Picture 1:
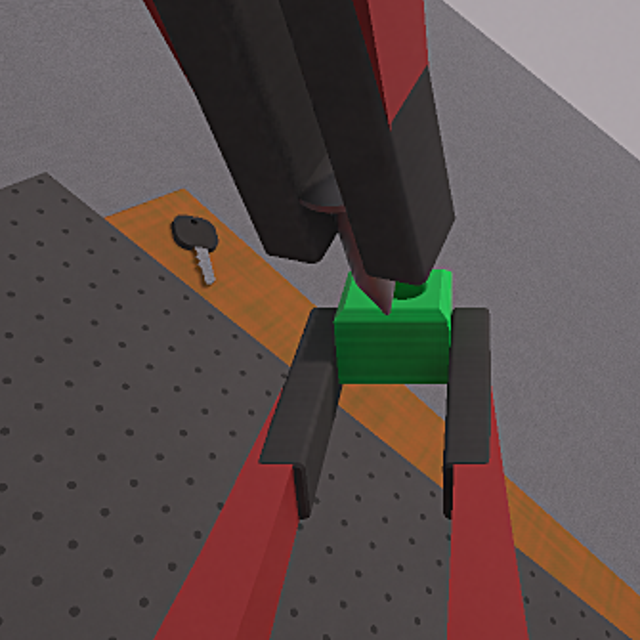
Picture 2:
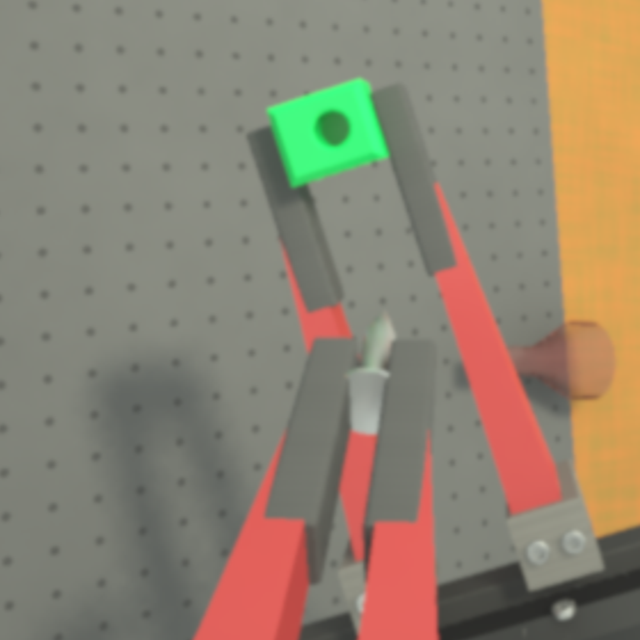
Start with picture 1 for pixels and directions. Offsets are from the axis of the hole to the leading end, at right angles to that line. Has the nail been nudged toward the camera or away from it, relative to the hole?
Toward it
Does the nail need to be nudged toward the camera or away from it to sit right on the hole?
Away from it
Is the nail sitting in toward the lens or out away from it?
in
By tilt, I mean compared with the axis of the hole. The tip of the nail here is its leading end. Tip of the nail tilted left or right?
Right
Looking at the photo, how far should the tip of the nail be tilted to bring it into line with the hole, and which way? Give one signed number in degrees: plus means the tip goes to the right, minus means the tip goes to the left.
-8.2°
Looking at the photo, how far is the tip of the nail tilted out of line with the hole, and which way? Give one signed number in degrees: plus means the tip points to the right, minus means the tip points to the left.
8.2°
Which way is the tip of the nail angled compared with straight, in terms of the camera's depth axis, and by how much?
Away from the camera, 19.1°
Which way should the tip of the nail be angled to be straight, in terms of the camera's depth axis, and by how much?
Toward the camera, 19.1°
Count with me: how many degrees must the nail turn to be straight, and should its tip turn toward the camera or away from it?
19.1 degrees, toward the camera.
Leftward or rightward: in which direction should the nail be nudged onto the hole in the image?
Rightward
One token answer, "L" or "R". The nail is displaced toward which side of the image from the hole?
L
